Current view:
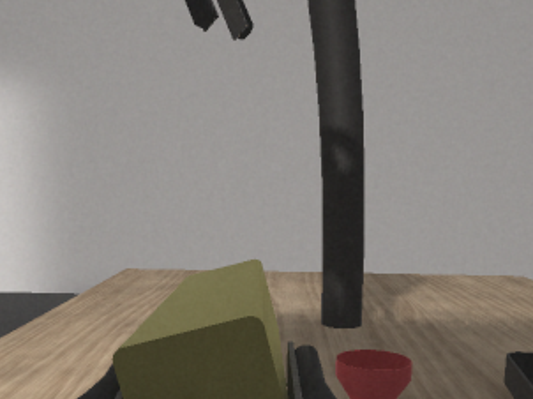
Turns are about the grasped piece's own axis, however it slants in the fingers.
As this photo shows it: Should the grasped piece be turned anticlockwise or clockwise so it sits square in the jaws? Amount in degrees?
clockwise, 15°
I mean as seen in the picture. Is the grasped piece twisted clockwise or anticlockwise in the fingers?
anticlockwise
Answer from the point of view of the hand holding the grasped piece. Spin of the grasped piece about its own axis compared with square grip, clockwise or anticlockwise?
anticlockwise
